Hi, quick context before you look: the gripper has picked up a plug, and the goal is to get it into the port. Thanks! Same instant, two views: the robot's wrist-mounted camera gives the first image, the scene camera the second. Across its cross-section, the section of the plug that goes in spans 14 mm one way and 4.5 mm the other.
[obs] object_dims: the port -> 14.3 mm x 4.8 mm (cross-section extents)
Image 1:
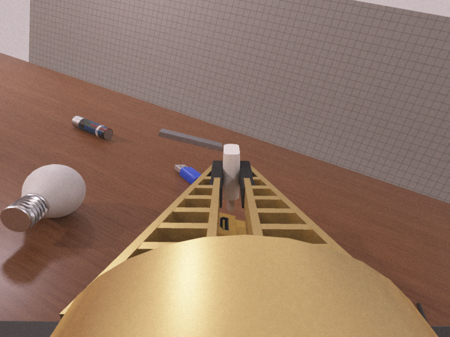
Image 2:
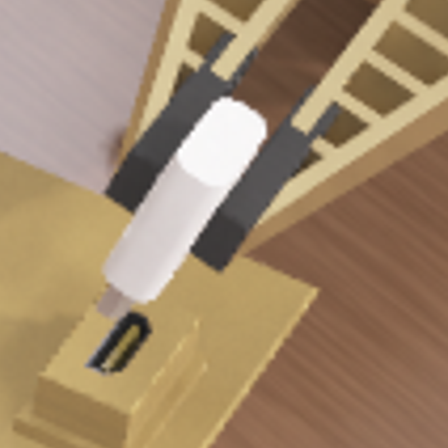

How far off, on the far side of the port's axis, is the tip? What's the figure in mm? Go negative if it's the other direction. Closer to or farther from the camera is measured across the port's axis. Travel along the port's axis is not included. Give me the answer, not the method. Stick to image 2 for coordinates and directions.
-1.0
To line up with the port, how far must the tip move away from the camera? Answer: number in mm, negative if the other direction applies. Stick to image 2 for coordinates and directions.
1.0
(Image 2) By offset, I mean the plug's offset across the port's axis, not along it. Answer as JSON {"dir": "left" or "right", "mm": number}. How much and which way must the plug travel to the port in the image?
{"dir": "right", "mm": 1.1}
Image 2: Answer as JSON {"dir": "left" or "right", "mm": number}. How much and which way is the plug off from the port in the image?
{"dir": "left", "mm": 1.1}
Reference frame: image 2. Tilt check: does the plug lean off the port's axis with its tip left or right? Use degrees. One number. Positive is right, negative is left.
-15
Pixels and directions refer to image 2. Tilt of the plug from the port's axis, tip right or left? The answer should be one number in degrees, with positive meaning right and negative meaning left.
-15
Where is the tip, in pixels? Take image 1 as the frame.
[230, 205]
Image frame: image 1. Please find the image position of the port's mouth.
[224, 223]
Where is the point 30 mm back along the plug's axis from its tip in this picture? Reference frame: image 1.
[231, 160]
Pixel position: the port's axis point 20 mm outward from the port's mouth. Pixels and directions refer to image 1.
[232, 195]
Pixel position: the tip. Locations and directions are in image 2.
[125, 293]
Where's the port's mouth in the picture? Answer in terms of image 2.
[121, 343]
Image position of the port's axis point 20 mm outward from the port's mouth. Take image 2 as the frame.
[139, 256]
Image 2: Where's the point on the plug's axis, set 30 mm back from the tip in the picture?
[202, 172]
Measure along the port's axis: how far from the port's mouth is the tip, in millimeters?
12.4 mm
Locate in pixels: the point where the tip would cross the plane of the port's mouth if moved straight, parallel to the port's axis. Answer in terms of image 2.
[114, 347]
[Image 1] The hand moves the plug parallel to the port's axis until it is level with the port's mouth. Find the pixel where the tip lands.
[225, 222]
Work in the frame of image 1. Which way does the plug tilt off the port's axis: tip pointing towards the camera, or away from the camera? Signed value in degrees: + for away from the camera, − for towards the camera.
6
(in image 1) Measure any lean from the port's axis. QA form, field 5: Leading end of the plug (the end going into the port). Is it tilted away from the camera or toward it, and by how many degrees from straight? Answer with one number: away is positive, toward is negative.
6°
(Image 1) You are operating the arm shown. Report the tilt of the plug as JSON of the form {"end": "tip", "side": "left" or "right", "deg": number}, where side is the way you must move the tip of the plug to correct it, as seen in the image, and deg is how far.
{"end": "tip", "side": "left", "deg": 14}
